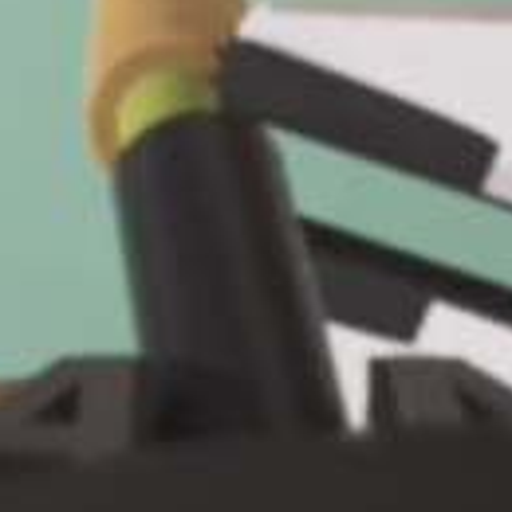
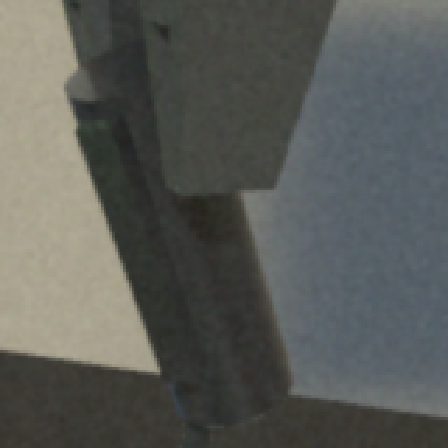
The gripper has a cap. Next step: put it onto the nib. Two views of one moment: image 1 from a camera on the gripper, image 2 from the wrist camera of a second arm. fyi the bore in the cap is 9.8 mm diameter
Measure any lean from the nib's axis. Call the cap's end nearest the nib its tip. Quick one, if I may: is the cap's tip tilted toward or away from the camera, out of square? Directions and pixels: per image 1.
Toward

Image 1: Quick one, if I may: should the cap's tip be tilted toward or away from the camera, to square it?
Away

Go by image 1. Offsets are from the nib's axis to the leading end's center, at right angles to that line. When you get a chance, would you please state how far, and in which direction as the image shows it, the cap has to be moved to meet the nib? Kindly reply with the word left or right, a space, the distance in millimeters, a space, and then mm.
left 2 mm

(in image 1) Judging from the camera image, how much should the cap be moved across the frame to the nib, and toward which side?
2 mm toward the left

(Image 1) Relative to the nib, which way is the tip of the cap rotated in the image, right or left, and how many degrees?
Left, 6 degrees

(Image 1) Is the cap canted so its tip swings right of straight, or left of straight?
Left

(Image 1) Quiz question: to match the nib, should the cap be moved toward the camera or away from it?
Away from it

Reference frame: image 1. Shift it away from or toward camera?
Away
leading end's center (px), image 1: (196,173)
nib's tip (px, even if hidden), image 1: (176,207)
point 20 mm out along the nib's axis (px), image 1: (180,325)
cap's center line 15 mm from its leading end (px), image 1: (228,327)
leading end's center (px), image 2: (235,393)
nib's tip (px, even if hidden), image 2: (197,419)
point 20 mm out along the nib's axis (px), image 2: (198,219)
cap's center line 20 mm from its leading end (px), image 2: (178,215)
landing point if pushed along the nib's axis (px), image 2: (235,419)
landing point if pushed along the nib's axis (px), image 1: (195,159)

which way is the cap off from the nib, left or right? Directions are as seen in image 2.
right
